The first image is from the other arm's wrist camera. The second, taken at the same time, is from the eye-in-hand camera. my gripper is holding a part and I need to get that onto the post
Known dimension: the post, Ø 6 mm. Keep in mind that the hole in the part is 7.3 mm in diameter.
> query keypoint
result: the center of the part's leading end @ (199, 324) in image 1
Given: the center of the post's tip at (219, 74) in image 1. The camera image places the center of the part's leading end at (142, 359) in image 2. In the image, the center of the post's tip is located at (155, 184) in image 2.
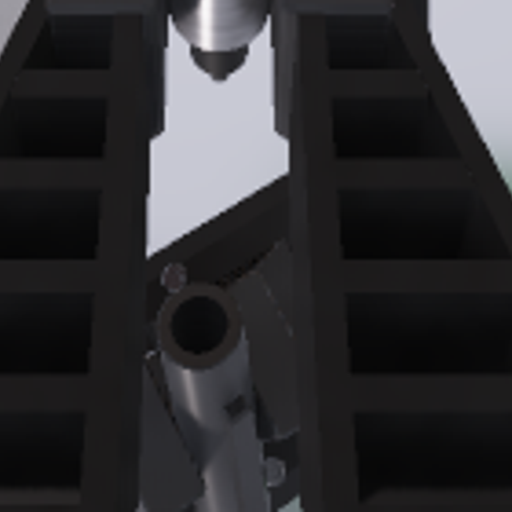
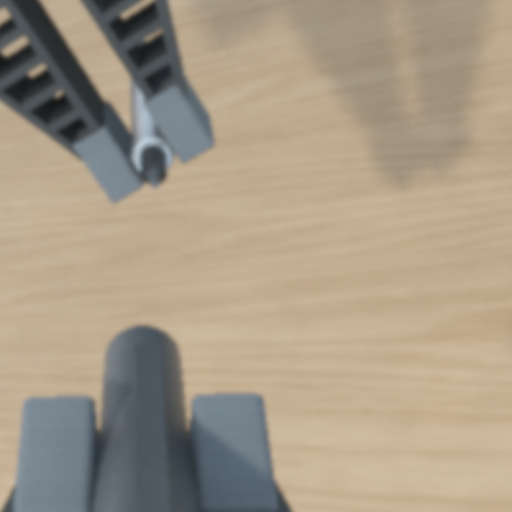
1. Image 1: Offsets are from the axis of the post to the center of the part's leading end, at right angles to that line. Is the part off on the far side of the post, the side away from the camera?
No
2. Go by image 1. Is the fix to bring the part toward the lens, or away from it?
Away from the lens, 3.4 mm.
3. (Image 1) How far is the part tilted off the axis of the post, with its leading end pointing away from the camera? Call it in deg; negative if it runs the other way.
9
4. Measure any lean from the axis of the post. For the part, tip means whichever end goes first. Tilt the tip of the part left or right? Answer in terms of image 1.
Right
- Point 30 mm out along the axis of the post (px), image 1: (219, 197)
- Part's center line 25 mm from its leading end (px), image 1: (215, 413)
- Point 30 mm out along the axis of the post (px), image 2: (161, 258)
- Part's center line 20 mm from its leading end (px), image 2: (143, 429)
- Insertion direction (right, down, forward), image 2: [-0.01, -0.49, 0.87]
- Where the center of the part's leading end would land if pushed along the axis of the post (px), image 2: (135, 177)
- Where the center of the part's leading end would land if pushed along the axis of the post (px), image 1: (192, 109)
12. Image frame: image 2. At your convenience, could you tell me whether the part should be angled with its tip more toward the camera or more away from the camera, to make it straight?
Toward
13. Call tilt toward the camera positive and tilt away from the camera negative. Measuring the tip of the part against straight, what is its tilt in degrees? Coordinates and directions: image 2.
-10°
